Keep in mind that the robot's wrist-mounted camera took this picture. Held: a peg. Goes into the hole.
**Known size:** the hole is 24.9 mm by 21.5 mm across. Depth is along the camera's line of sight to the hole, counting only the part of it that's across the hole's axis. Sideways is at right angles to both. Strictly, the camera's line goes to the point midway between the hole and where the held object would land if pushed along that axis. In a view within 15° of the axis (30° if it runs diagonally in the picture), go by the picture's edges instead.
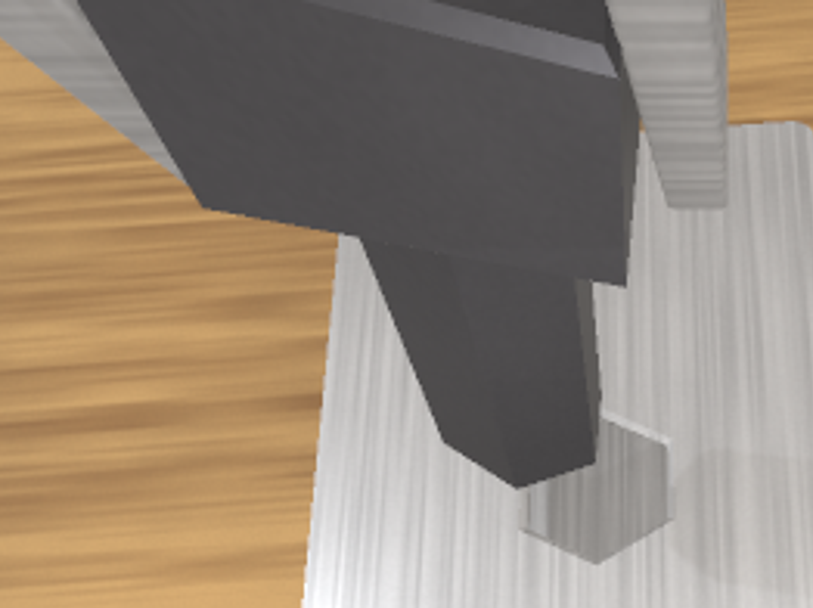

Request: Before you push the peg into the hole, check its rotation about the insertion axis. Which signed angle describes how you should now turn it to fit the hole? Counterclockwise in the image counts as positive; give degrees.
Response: +4°
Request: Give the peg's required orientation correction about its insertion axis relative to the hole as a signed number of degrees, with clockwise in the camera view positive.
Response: -4°
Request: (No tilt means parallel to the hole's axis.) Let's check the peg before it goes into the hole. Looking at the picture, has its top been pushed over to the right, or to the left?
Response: Right
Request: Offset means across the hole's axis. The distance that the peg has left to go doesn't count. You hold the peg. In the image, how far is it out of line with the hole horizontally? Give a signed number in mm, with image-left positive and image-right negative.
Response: +4 mm
